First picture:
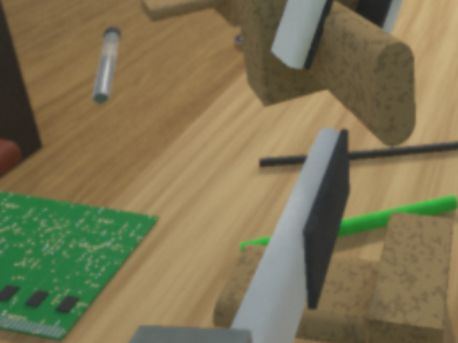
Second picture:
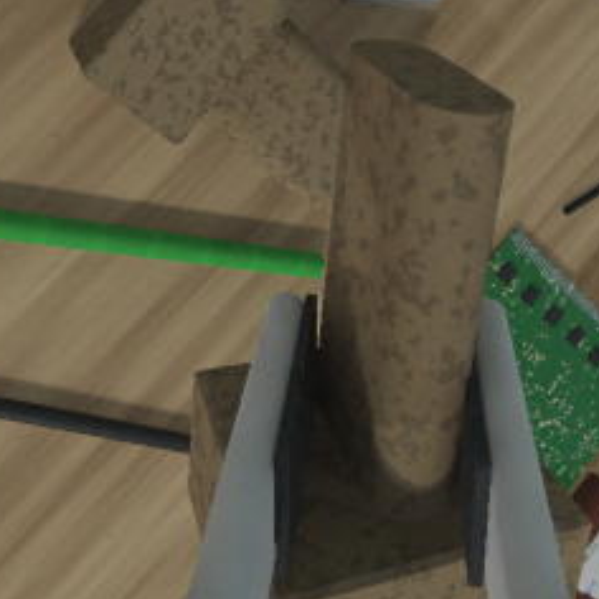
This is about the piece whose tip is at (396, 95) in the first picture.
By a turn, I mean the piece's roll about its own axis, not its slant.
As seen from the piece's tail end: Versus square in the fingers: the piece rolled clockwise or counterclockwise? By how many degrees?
Clockwise, 24.6 deg
